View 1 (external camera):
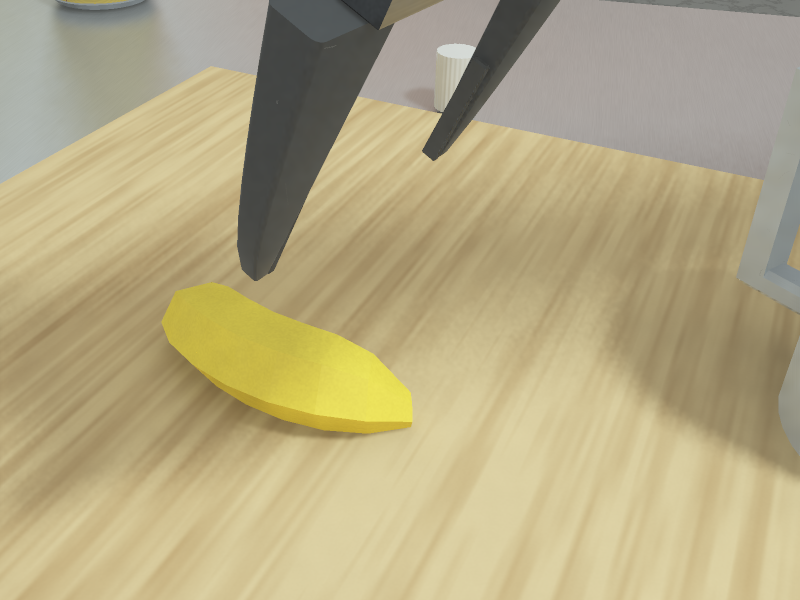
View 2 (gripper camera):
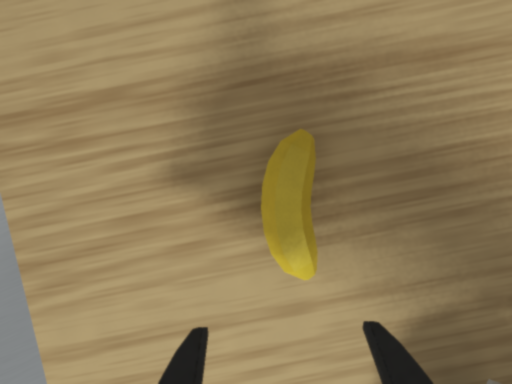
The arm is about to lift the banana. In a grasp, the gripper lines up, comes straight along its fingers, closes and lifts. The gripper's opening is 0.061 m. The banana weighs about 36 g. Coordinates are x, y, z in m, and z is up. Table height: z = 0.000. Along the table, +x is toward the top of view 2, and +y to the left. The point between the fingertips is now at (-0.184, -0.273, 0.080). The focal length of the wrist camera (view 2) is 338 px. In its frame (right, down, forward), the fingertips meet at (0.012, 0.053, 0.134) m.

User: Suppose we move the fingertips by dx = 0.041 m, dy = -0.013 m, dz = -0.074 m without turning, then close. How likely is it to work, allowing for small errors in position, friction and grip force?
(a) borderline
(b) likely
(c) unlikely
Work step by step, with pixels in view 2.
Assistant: Open fingertips: (245, 207) and (346, 203)
Their height above the table: 0.007 m
Way in: clear.
The fingers overlap it by 0.021 m from their tips.
Width at the pads: 0.029 m
Once gripped, the pads press on it about 5° from head-on.
Weight: about 36 g
Center of mass: (290, 207)
The pads can hold that.
Answer: b

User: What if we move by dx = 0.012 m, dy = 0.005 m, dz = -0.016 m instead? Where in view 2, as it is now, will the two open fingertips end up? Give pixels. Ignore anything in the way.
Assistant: (201, 285) and (339, 280)

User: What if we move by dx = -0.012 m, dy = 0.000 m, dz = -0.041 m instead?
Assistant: (219, 316) and (336, 311)

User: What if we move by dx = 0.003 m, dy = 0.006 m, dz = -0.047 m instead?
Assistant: (209, 283) and (324, 279)

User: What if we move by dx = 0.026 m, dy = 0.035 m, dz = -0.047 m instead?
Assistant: (153, 240) and (268, 236)

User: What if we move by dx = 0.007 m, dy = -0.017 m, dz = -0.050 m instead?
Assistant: (252, 272) and (365, 268)

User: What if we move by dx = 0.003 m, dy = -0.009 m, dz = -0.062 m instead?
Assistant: (237, 274) and (343, 270)

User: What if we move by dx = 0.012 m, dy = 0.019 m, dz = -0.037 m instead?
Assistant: (180, 271) and (301, 267)
